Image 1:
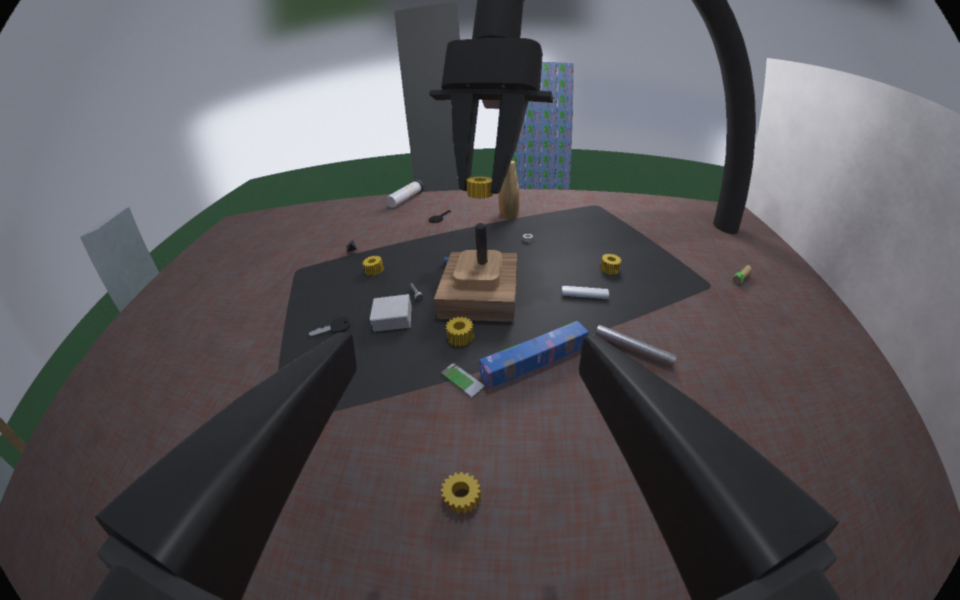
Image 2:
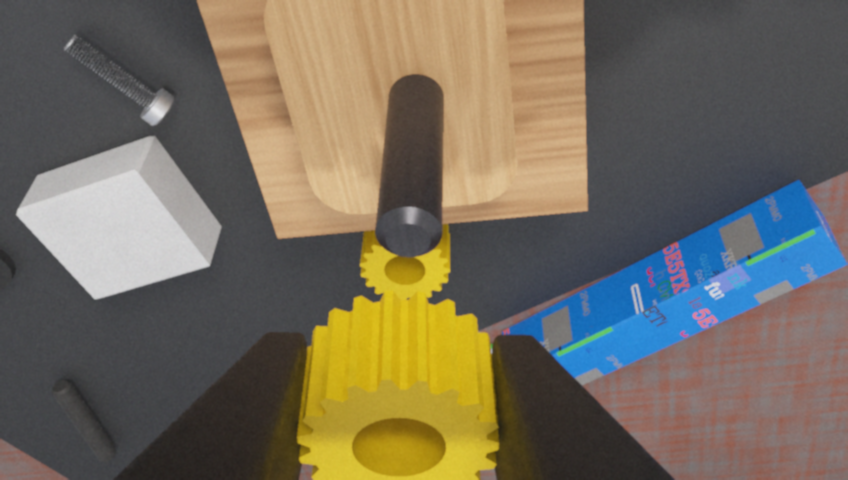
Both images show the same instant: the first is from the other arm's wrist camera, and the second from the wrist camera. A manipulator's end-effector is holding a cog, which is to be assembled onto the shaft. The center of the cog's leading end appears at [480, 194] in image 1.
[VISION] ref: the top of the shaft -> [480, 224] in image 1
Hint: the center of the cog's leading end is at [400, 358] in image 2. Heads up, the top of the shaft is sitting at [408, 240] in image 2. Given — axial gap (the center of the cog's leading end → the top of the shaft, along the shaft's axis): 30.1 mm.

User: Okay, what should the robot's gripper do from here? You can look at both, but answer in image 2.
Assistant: Tilt the cog's back end 3° to the far side, pivoting on its leading end. Move the cog 5.1 mm to the far side. Then slide it straight on.
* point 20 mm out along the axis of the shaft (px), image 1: [479, 206]
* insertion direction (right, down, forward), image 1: [0.06, 0.79, 0.62]
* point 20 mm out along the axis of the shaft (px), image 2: [403, 328]
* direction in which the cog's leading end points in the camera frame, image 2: [-0.01, -0.63, 0.77]
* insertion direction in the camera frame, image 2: [0.03, -0.67, 0.74]
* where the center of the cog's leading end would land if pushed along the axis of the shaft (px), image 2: [408, 217]
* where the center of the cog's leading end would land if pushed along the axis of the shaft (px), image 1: [481, 222]
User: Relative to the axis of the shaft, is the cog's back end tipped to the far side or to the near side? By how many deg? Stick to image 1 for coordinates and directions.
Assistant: 2° to the far side
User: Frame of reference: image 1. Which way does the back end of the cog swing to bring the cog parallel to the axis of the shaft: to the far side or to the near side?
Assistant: near side
